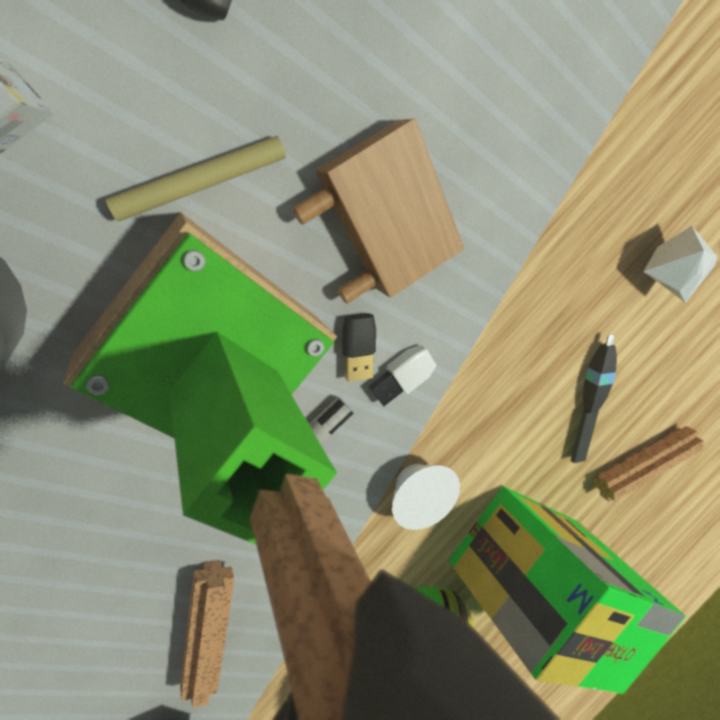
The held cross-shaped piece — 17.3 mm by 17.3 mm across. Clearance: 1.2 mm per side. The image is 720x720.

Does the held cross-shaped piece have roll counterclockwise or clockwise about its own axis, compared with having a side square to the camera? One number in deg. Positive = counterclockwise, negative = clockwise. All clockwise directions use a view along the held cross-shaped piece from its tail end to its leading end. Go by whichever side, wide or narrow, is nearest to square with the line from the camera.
-35
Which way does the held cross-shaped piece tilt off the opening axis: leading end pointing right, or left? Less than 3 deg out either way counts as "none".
none
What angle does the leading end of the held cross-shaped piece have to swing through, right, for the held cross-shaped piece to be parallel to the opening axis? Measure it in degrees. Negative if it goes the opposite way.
-1
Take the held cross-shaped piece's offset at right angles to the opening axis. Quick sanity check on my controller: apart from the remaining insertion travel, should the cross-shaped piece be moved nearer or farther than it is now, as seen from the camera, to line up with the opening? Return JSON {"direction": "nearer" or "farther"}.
{"direction": "nearer"}
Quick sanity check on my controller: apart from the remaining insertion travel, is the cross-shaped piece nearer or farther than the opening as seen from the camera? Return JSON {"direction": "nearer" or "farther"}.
{"direction": "farther"}
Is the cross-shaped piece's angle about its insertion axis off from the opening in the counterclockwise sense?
Yes.
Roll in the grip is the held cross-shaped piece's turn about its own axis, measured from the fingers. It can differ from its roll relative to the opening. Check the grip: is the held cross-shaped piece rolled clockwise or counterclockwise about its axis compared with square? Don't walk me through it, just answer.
Counterclockwise
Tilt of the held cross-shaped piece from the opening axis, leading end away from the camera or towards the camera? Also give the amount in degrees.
Away, 3 deg
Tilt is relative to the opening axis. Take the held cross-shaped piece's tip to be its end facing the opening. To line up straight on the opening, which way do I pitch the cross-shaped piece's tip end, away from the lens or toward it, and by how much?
Toward the lens, 3°
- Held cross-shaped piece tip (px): [289, 506]
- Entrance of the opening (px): [264, 493]
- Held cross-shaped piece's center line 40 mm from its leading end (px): [343, 650]
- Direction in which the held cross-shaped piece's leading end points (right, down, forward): [-0.34, -0.33, 0.88]
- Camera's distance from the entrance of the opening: 12.4 cm
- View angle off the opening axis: 39 deg
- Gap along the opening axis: 3.3 mm
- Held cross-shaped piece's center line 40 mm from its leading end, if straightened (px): [350, 656]
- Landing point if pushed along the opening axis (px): [286, 498]
